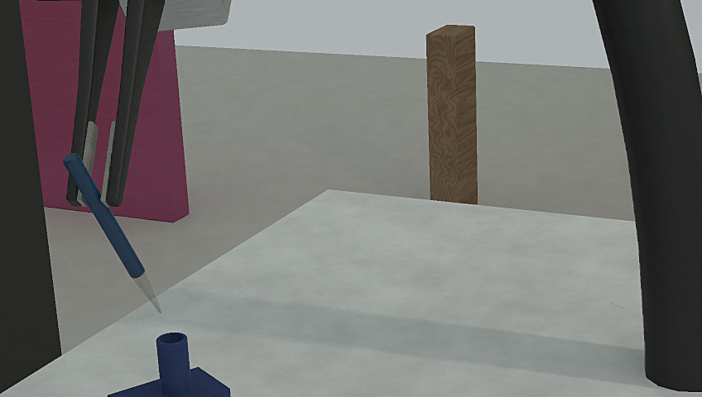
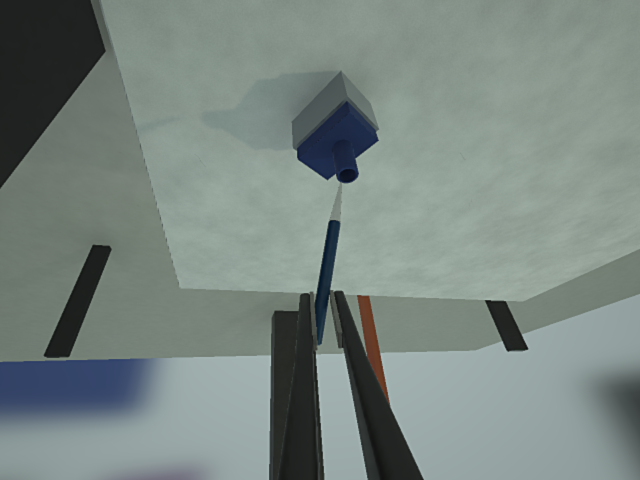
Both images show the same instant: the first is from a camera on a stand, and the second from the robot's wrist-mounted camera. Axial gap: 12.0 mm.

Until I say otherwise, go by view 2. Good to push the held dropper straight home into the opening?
Not yet. Swing the held dropper's back end 18 degrees right and 17 degrees towards the camera, pivoting on its leading end. Shift the held dropper 5.2 mm right and 6.6 mm away from the camera. Then slide it straight in.
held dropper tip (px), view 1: (160, 312)
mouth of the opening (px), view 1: (171, 338)
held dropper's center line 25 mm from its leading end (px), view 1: (140, 277)
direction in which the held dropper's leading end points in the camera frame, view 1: [0.34, 0.76, 0.55]
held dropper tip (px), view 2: (341, 182)
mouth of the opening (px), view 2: (347, 175)
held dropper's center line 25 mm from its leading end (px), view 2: (335, 217)
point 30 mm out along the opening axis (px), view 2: (353, 207)
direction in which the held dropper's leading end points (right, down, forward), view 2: [0.17, -0.96, 0.23]
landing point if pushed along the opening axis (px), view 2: (339, 170)
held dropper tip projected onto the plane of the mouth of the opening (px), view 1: (162, 333)
